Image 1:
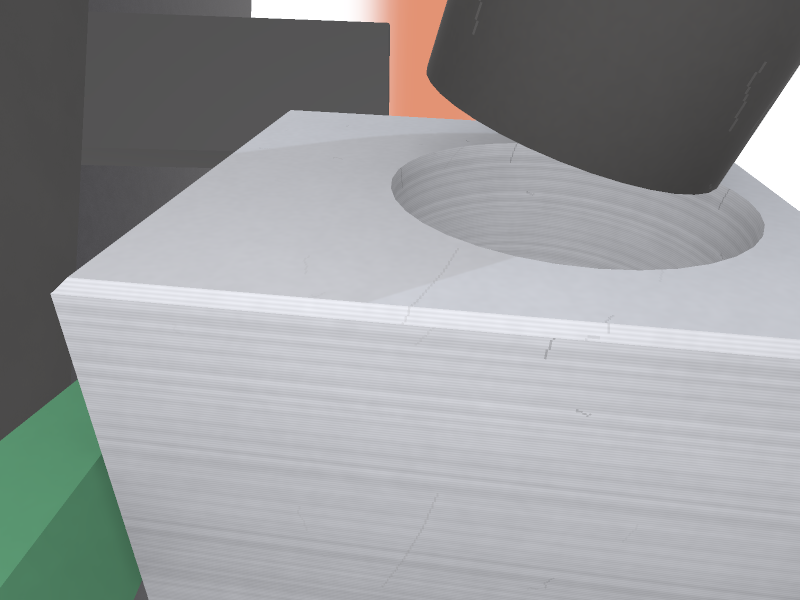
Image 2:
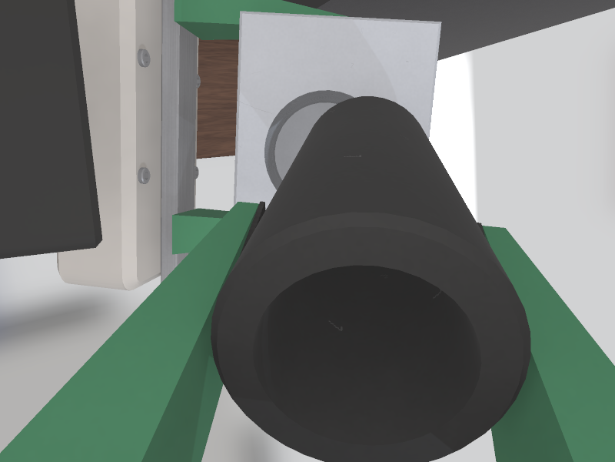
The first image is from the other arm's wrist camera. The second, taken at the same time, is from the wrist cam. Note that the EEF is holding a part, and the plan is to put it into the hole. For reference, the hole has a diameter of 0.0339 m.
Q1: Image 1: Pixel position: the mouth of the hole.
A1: (566, 189)

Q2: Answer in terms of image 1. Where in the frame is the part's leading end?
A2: (570, 117)

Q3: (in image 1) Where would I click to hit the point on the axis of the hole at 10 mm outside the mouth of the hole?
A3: (586, 80)

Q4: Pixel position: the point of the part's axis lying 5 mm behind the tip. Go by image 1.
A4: (592, 70)

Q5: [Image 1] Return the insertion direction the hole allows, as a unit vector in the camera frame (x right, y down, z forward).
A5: [-0.03, 0.86, 0.50]

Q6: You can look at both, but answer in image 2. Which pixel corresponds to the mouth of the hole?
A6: (325, 153)

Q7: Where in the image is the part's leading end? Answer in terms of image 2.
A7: (365, 160)

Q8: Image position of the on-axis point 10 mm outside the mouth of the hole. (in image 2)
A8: (325, 153)

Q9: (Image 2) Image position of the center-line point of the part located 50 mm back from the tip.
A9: (364, 241)

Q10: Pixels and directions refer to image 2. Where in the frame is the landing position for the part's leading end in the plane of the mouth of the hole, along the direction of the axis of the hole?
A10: (363, 160)

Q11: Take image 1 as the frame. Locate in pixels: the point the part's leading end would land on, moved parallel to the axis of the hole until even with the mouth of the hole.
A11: (563, 158)

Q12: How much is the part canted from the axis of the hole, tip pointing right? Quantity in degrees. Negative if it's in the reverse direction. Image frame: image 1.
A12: -16

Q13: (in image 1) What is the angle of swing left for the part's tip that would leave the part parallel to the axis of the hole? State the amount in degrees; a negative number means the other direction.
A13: -16

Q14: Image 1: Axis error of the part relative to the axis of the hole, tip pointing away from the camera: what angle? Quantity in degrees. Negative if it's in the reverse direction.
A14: 1

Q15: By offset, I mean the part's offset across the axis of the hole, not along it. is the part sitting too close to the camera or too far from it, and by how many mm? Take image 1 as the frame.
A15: too far from the camera, 10.8 mm

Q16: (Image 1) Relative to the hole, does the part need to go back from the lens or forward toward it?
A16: Forward toward the lens, 10.8 mm.

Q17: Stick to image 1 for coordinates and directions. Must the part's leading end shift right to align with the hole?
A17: Yes

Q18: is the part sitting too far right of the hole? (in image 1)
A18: no

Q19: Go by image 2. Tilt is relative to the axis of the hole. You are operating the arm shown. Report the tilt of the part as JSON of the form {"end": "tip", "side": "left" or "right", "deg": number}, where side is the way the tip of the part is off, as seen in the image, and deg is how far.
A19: {"end": "tip", "side": "right", "deg": 5}
